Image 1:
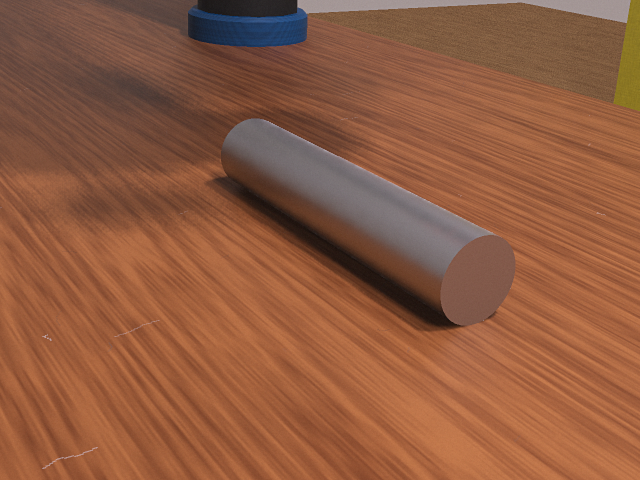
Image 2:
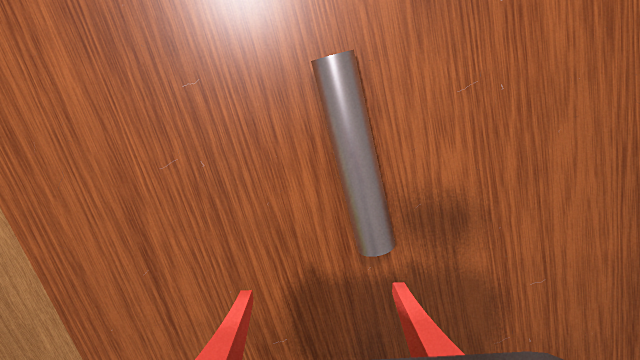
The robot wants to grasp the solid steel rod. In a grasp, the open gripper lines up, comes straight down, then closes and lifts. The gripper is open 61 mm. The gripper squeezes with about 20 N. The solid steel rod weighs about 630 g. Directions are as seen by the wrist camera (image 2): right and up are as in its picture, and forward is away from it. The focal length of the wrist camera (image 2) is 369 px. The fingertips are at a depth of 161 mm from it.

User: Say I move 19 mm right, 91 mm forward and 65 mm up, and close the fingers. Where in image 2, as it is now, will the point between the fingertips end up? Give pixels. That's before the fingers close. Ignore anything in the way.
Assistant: (349, 155)

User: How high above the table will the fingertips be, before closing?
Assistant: 10 mm

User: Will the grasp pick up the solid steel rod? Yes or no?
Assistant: Yes
